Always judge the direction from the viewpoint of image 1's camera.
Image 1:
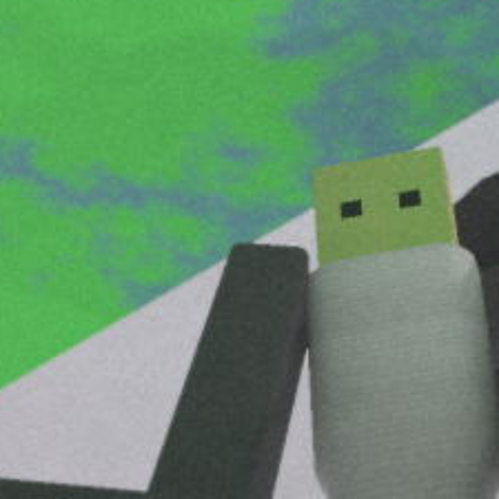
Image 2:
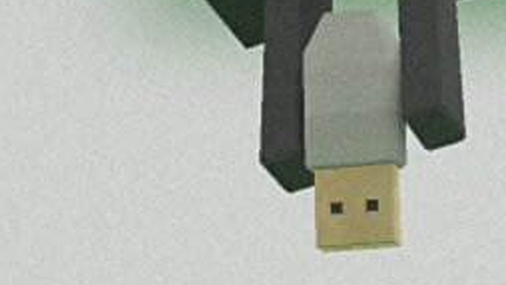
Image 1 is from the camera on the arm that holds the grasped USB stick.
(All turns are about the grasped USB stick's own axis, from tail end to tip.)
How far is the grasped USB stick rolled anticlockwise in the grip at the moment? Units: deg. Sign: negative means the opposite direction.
10
